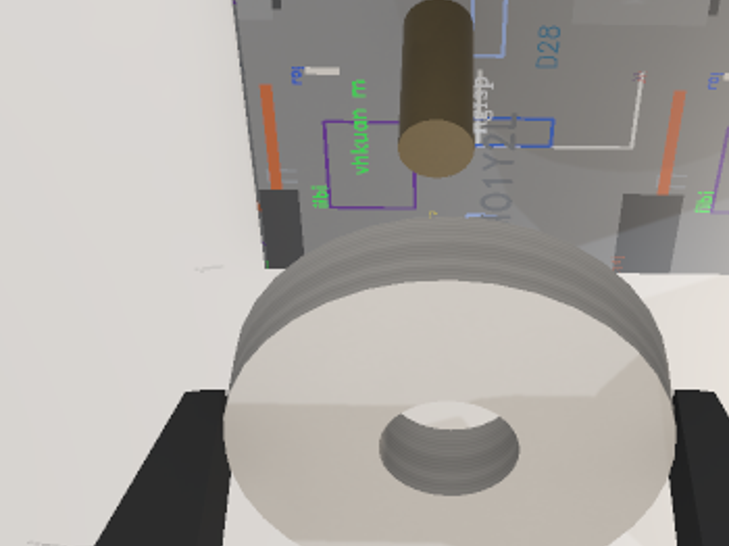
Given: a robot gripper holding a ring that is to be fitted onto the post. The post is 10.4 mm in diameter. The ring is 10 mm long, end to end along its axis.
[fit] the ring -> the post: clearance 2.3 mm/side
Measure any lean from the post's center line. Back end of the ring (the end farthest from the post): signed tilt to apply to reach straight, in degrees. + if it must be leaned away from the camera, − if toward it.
5°
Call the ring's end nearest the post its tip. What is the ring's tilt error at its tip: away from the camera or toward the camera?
The tip is off by 5° away from the camera.
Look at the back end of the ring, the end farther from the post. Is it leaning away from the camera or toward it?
Toward it
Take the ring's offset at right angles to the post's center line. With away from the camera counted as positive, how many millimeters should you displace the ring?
7.0 mm
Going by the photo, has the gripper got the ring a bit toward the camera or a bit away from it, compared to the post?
A bit toward the camera, 7.0 mm.
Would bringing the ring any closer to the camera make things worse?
Yes
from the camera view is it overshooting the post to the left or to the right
to the right
